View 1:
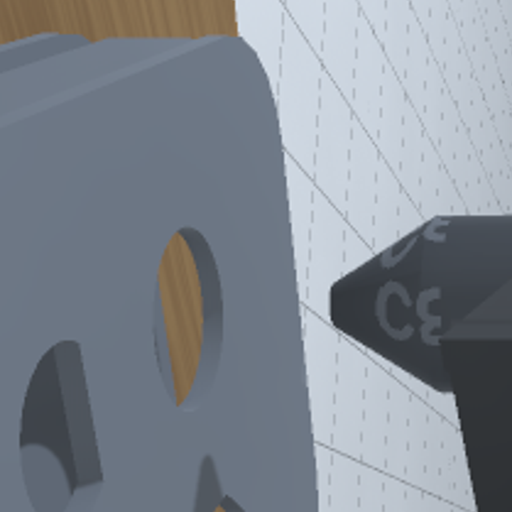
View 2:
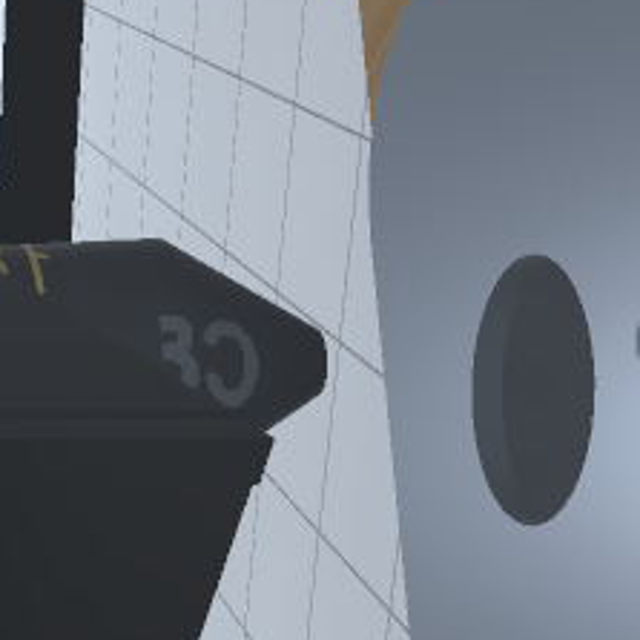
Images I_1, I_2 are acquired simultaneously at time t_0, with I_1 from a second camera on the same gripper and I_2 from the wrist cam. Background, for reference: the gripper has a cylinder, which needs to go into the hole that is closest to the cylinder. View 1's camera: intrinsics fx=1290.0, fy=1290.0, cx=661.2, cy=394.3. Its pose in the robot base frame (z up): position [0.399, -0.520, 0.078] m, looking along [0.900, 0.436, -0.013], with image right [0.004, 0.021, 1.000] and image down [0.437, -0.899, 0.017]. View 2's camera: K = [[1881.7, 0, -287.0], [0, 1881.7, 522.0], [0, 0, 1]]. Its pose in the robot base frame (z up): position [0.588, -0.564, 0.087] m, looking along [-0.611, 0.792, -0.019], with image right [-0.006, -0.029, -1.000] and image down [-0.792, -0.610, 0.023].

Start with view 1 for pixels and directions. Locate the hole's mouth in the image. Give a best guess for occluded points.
[190, 319]
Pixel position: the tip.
[335, 305]
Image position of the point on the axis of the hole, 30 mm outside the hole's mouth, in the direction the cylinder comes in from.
[482, 324]
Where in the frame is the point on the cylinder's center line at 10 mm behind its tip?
[430, 304]
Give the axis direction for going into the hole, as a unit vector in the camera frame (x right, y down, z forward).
[-1.00, -0.02, 0.01]
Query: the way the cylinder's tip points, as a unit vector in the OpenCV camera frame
[-1.00, 0.00, 0.04]
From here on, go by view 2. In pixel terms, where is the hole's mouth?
[528, 390]
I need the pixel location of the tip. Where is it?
[316, 361]
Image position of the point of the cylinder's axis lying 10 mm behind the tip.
[174, 368]
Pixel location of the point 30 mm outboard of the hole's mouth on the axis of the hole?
[100, 399]
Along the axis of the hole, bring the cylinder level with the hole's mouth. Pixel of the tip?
[519, 357]
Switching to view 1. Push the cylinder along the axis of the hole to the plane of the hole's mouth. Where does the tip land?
[198, 302]
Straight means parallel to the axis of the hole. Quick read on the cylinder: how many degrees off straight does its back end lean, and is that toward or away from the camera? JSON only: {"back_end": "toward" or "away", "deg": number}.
{"back_end": "toward", "deg": 2}
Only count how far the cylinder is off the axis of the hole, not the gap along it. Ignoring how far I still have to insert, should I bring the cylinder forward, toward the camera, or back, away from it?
I should bring it forward.
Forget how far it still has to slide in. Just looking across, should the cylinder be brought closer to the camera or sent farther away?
closer
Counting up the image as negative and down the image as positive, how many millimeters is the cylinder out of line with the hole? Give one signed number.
-1.7 mm
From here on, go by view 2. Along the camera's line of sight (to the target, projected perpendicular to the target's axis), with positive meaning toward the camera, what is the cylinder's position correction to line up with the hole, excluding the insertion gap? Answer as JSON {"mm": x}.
{"mm": 1.6}
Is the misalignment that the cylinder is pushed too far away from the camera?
Yes
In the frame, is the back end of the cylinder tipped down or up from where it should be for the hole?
down
